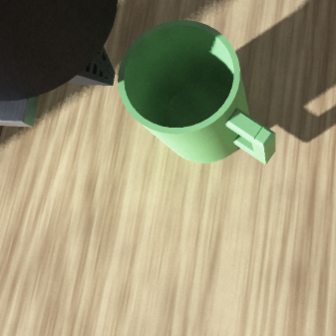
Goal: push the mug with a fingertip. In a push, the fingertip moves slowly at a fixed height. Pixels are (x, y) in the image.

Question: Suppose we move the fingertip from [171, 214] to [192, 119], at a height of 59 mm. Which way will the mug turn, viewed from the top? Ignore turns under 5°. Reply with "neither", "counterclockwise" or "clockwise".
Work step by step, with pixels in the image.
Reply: In the image, it goes mostly up.
The center of mass is at [203, 108]. Projected to the push's height, it's at [196, 96].
The push's line passes through the center of mass.
Pushing up, through the center of mass, slides it with almost no turn.
Answer: neither
